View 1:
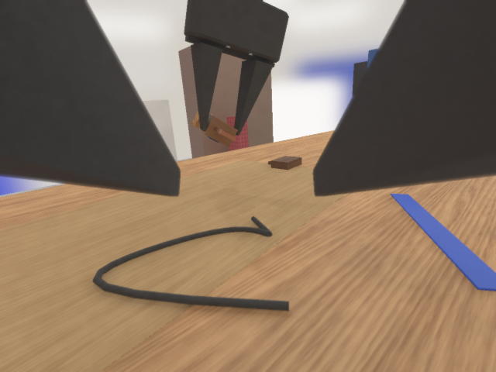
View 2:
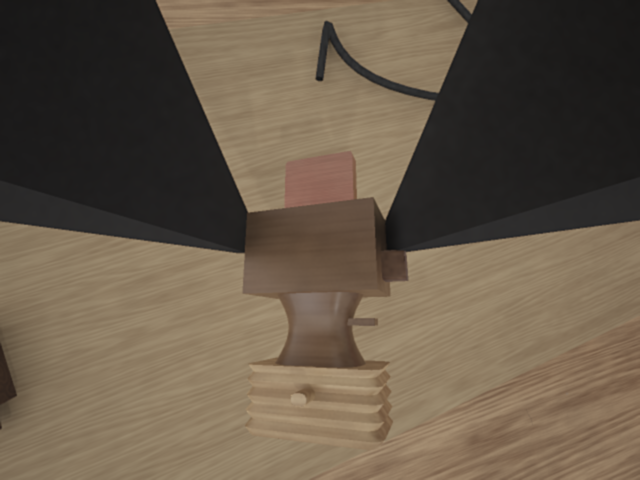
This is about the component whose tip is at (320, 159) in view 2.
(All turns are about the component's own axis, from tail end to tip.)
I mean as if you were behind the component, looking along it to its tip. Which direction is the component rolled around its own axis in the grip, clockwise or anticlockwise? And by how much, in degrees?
Anticlockwise, 19 deg

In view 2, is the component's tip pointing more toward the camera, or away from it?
Away

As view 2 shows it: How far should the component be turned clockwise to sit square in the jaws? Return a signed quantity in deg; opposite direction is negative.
19

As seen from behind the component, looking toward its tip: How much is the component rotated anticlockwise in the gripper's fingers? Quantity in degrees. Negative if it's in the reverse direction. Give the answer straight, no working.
19
